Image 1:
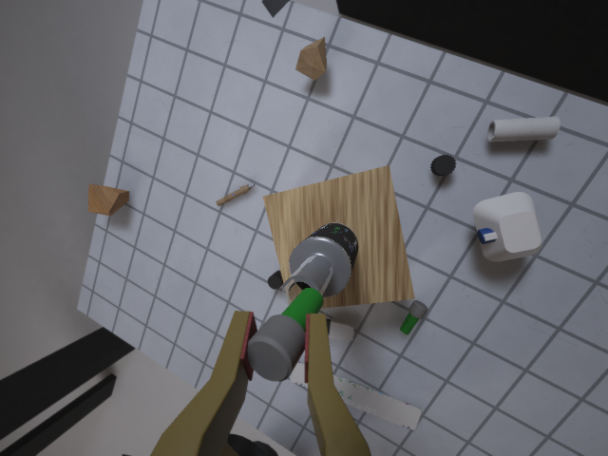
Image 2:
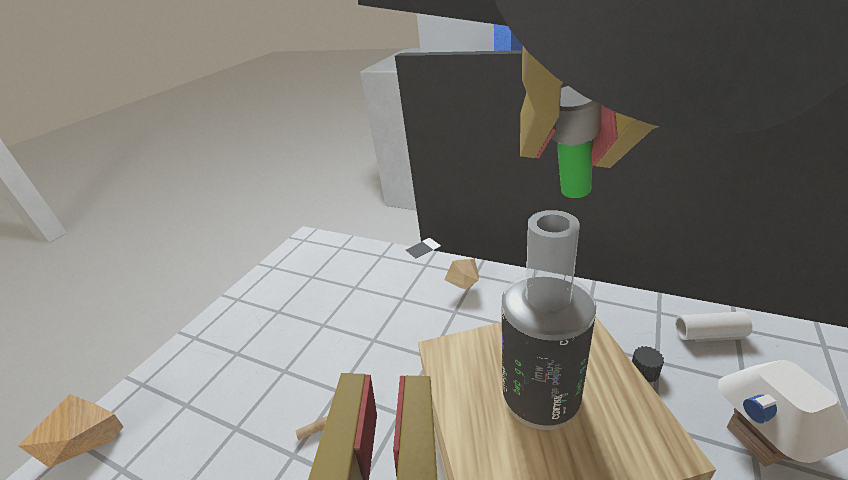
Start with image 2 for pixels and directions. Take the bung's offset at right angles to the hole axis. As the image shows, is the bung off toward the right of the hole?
Yes
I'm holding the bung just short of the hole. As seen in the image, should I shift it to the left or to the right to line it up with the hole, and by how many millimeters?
To the left, 7.0 mm
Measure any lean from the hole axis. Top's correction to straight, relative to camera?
10° away from the camera.
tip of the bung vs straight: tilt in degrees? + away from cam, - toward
+10°
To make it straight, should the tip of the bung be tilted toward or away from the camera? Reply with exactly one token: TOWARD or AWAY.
TOWARD
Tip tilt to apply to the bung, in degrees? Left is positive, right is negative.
+6°
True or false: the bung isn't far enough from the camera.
False
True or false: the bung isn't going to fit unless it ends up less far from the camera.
True
